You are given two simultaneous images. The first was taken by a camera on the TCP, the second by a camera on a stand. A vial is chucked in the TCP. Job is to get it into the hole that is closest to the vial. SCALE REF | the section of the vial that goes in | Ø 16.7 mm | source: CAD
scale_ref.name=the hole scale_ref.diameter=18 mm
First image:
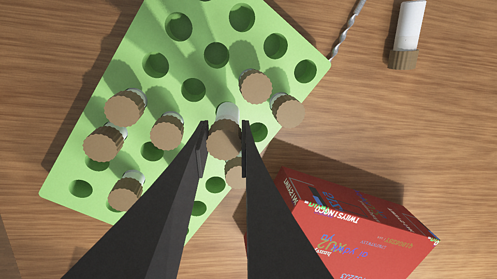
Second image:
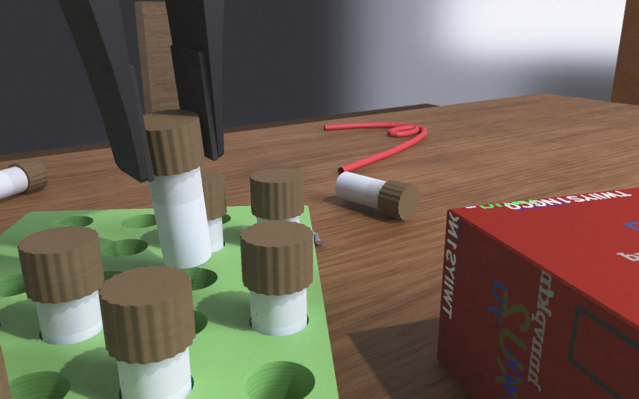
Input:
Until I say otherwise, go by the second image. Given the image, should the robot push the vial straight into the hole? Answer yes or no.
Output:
No. Swing the vial's back end 4° right and 7° away from the camera, pivoting on its tip. Shift the vial 0.6 mm right and 2.7 mm toward the camera. Then push it straight in.
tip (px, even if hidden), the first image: (228, 111)
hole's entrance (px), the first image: (227, 112)
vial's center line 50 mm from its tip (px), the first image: (224, 145)
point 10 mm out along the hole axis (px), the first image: (227, 116)
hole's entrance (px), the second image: (191, 279)
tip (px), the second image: (188, 258)
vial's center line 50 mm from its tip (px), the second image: (165, 121)
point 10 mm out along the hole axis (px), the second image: (189, 252)
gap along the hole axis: 6.8 mm
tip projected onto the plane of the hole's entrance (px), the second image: (189, 275)
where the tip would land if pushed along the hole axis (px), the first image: (227, 109)
